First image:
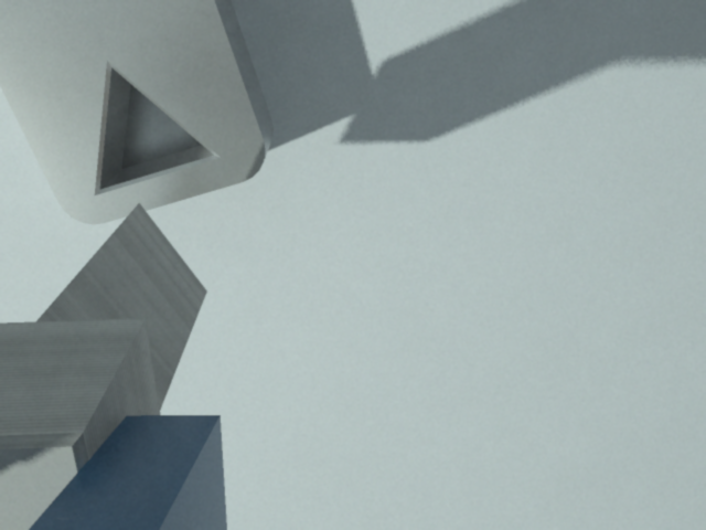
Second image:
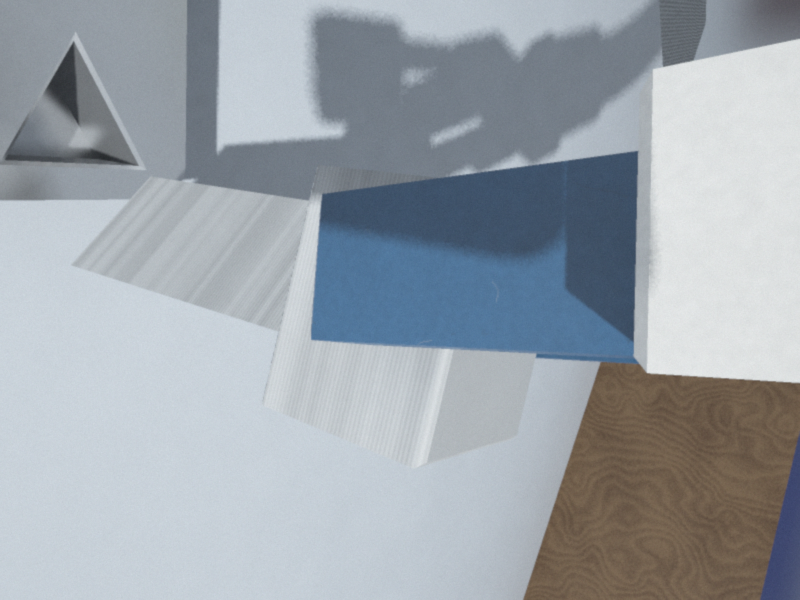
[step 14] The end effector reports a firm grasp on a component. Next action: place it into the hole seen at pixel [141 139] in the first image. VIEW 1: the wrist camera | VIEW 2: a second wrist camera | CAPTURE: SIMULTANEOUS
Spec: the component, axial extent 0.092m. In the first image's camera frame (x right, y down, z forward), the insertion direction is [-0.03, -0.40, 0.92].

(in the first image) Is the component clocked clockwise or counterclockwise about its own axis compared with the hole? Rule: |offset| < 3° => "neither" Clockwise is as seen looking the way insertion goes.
Clockwise
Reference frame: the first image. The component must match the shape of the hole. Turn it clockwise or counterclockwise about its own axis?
Counterclockwise
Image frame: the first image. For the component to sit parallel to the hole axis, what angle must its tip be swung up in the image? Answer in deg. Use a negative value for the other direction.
+1
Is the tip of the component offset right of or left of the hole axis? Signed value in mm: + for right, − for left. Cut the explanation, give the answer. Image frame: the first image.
+5.4
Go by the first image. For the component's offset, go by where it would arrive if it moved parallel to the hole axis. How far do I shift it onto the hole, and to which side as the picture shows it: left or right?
5.4 mm to the left
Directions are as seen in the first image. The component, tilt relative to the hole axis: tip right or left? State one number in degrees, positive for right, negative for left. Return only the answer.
0
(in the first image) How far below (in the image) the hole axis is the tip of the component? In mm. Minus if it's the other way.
+24.2
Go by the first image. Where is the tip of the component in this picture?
(148, 263)
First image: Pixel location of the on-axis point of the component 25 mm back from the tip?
(118, 310)
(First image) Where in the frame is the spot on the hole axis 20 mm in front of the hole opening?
(118, 159)
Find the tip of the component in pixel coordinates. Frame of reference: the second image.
(135, 241)
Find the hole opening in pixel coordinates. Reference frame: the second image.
(78, 124)
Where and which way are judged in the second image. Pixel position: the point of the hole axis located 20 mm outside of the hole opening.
(126, 129)
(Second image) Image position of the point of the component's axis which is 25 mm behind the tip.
(207, 260)
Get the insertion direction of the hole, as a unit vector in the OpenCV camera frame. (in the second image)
[-0.83, -0.22, 0.52]
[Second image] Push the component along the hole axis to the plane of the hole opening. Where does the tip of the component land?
(75, 224)
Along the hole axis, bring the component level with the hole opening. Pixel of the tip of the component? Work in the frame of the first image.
(172, 226)
